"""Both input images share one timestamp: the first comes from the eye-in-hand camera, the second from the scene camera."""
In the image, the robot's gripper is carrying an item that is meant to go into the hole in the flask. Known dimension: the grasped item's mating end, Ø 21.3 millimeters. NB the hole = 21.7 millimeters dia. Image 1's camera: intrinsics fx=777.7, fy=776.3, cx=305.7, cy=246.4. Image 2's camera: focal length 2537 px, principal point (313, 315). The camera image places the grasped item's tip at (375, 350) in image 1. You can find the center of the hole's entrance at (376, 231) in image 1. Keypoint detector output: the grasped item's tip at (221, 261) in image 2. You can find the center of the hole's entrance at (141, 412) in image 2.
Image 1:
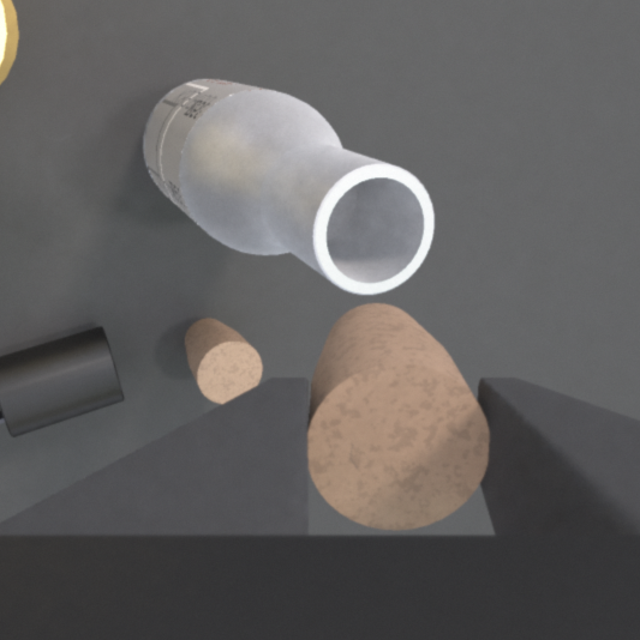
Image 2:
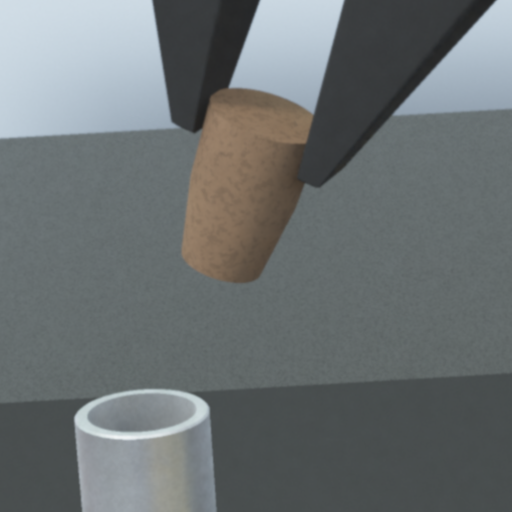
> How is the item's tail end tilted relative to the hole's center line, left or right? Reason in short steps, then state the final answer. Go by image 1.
Tip at (375, 350)
30 mm back along its center line: (395, 439)
If it were straight, that would be at (479, 435)
The difference has a component of 76.6 px left
At about 7.01 px/mm, that's 76.6 / 7.01 = 10.9 mm
Its tail end leans asin(10.9 / 30) = 21° that way, so its tip points right
Answer: left
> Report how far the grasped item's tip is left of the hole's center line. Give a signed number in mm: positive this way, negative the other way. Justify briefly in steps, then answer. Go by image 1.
Tip at (375, 350), hole at (376, 231)
Gap along the axis ≈ 28.2 mm
Pushed straight in, it lands at (311, 297)
Its miss has a component of 64.8 px left
Scale that way ≈ 4.68 px/mm
Offset = 64.8 / 4.68 = 13.8 mm
Answer: 13.8
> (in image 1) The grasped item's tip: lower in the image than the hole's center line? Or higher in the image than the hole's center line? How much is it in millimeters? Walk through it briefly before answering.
Tip at (375, 350), hole at (376, 231)
Gap along the axis ≈ 28.2 mm
Pushed straight in, it lands at (311, 297)
Its miss has a component of 59.2 px down in the image
Scale that way ≈ 4.86 px/mm
Offset = 59.2 / 4.86 = 12.2 mm
Answer: lower, 12.2 mm
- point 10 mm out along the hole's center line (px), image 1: (400, 243)
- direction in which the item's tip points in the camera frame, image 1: [0.00, -0.24, 0.97]
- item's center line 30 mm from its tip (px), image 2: (263, 126)
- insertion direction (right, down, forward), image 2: [0.05, 0.95, 0.32]
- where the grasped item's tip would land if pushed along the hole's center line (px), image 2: (230, 396)
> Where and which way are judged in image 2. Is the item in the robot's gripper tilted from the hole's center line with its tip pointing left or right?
left
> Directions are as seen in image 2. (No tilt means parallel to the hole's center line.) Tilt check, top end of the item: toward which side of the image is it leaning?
Right
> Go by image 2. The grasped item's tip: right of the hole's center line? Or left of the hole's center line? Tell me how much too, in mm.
right, 17.7 mm
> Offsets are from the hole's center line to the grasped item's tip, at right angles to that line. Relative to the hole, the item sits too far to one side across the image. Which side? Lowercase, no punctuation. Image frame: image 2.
right
